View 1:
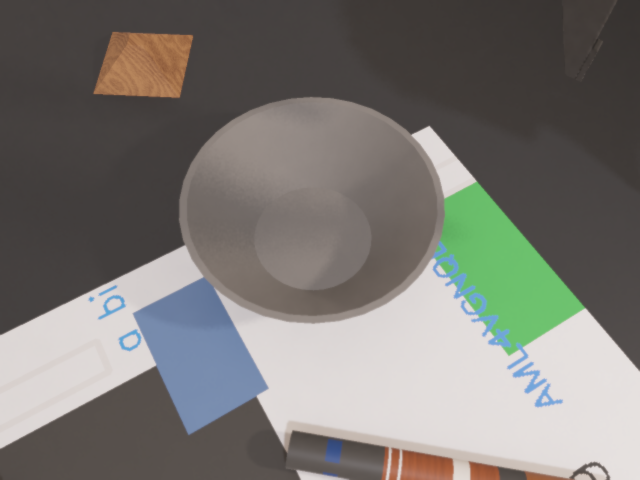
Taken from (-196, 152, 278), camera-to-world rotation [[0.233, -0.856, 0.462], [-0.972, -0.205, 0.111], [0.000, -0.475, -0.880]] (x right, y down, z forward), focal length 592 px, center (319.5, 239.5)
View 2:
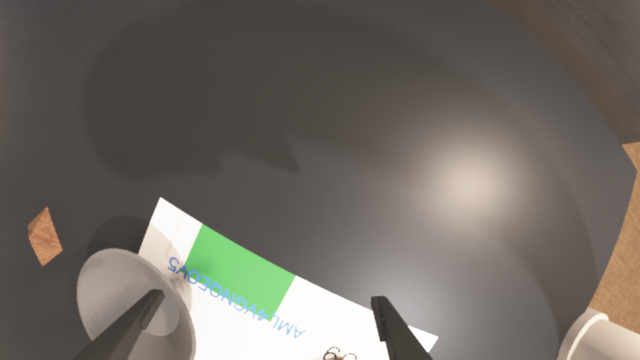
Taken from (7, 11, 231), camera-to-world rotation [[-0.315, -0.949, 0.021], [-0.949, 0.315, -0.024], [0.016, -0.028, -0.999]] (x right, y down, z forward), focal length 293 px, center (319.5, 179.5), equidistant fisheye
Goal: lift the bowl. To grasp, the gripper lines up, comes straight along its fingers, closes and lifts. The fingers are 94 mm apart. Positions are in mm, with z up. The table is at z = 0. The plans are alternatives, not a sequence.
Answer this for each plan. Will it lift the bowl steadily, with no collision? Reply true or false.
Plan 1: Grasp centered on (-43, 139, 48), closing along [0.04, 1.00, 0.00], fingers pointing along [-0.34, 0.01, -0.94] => false
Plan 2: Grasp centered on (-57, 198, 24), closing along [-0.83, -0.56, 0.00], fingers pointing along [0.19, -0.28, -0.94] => false
